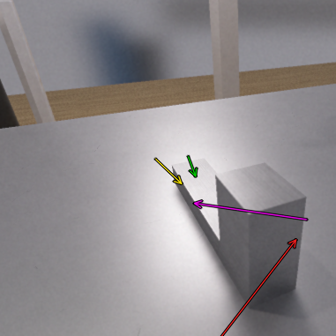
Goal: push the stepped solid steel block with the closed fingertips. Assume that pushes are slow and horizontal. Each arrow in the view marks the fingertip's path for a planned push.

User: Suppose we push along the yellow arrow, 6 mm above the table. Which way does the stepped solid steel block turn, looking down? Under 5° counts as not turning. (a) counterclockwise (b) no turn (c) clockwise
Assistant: b
